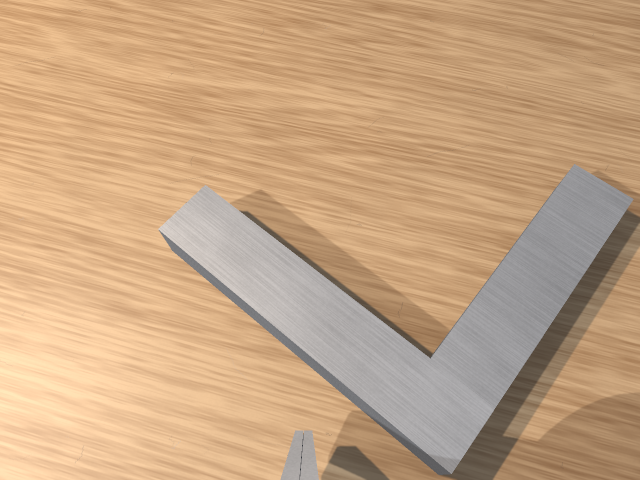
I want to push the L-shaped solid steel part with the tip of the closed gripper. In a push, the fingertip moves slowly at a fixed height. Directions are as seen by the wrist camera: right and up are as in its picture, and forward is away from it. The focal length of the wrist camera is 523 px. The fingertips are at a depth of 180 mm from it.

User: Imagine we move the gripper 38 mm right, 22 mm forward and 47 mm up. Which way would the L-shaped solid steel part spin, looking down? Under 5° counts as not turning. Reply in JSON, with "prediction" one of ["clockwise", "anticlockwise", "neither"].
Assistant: {"prediction": "neither"}

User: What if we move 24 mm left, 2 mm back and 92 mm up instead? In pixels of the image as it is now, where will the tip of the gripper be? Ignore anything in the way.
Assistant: [234, 183]

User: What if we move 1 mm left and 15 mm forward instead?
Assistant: [303, 434]

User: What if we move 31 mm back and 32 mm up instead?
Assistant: [300, 381]

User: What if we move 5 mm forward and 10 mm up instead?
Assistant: [304, 415]
